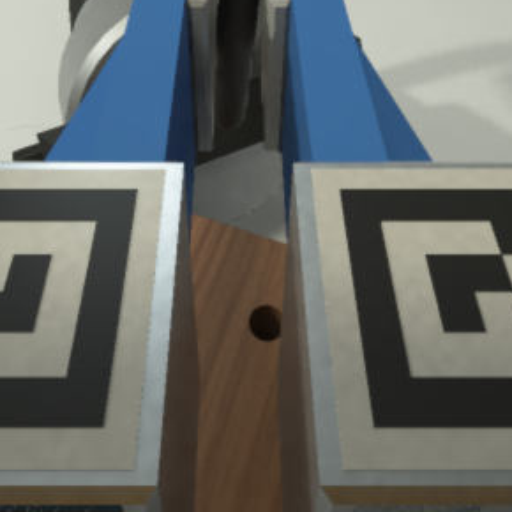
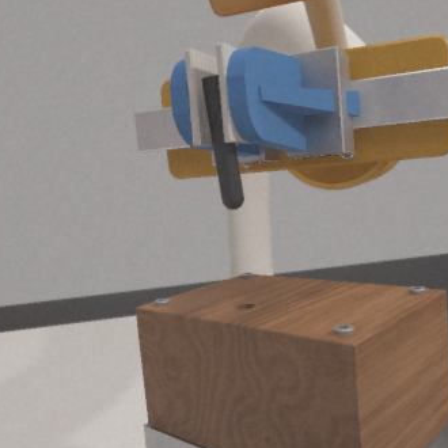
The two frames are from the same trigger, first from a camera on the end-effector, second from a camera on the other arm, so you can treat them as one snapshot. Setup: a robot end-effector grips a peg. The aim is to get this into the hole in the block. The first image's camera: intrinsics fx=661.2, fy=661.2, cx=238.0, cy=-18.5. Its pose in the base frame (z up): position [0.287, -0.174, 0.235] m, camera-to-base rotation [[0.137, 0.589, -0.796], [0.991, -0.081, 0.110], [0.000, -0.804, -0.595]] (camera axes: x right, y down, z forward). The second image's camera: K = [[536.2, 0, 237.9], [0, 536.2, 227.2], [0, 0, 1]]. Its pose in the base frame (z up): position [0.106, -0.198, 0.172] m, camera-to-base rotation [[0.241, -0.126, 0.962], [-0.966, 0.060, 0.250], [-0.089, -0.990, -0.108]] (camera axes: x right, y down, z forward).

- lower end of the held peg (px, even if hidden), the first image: (226, 122)
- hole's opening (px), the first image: (266, 322)
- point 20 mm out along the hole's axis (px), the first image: (270, 246)
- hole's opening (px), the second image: (244, 306)
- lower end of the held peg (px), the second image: (234, 209)
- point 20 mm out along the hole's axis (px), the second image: (238, 231)
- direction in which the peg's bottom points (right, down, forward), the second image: [0.16, 0.98, 0.08]
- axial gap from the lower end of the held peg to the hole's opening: 27 mm
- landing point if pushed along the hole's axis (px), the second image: (245, 324)
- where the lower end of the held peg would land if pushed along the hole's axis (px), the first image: (228, 231)

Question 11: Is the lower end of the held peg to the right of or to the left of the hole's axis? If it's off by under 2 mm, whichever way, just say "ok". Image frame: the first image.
left

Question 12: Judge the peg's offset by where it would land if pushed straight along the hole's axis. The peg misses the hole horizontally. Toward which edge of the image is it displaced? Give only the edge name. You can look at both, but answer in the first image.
left

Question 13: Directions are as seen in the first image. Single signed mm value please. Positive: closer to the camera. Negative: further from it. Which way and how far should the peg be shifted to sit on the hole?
15

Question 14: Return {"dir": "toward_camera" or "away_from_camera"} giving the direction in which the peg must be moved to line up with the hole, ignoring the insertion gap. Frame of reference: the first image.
{"dir": "toward_camera"}

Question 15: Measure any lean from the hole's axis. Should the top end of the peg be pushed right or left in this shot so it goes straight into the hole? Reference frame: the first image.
Left.
